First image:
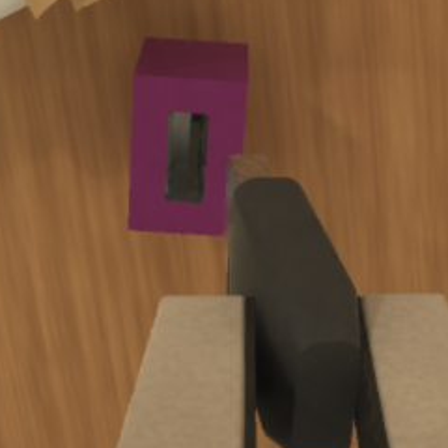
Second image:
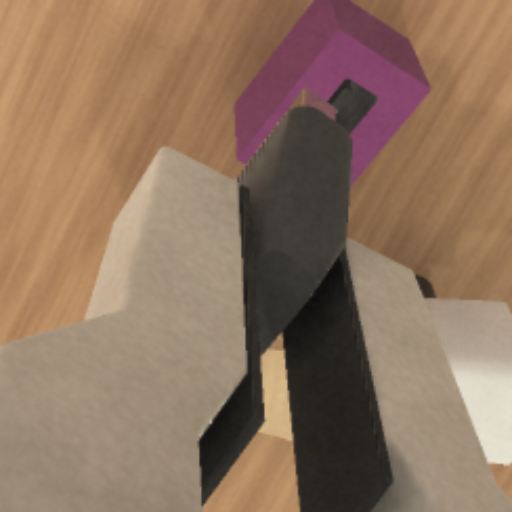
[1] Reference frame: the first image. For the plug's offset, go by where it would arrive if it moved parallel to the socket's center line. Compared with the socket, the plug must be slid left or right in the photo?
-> Left

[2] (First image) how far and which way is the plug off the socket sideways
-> 7.5 mm right

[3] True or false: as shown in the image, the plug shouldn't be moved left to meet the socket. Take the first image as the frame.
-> False

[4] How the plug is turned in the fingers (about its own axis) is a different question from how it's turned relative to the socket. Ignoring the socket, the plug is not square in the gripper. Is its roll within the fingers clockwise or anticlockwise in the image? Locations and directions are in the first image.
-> Clockwise

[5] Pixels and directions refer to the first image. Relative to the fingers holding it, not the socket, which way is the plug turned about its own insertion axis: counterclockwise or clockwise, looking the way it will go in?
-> Clockwise

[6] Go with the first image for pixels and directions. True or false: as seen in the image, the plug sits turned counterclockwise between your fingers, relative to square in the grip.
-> False

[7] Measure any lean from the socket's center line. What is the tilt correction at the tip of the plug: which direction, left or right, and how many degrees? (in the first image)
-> Right, 11°
